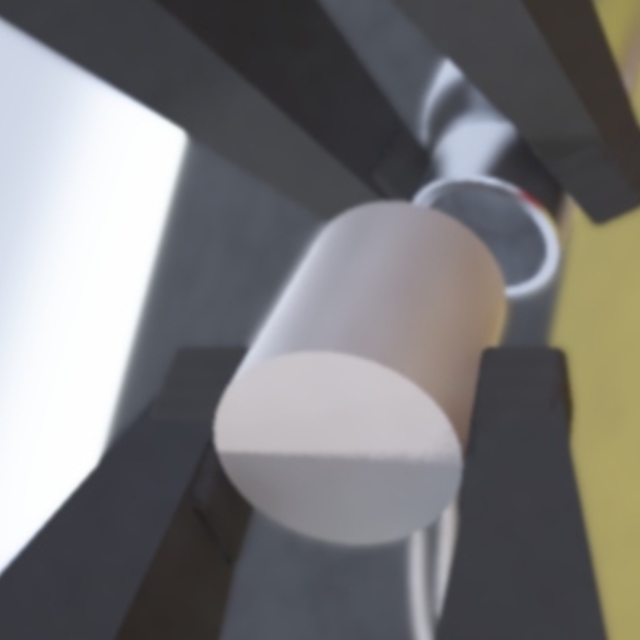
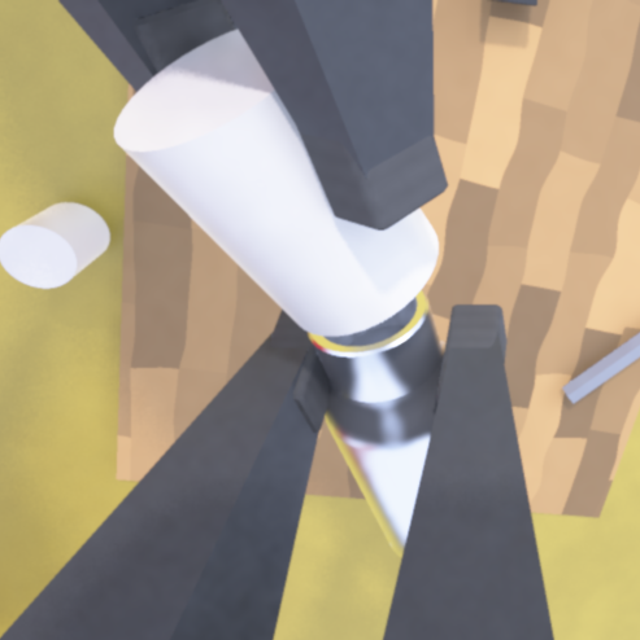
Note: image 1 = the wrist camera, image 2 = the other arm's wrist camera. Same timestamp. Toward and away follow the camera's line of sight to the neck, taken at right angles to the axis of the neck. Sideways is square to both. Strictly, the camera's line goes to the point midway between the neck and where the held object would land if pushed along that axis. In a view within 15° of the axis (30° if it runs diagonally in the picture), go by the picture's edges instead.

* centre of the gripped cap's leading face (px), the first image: [408, 291]
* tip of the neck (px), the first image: [484, 241]
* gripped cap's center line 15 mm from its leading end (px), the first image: [375, 368]
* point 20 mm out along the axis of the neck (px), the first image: [438, 368]
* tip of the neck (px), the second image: [367, 311]
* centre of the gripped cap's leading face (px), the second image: [365, 273]
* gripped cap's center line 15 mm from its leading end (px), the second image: [295, 185]
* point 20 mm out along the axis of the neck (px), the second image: [323, 194]
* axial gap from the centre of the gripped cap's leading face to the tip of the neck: 10.7 mm
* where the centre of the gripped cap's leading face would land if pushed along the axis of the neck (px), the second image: [386, 331]
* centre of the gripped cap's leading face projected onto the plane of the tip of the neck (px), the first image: [434, 226]
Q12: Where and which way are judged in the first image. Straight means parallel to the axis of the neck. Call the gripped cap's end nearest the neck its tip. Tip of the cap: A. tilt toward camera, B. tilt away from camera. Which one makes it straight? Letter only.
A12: A
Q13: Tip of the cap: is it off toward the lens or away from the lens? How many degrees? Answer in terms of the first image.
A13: Away from the lens, 15°
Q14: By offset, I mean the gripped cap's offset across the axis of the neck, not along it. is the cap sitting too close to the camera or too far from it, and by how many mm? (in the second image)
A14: too close to the camera, 5.6 mm
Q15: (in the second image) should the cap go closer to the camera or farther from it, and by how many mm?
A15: farther from the camera, 5.6 mm
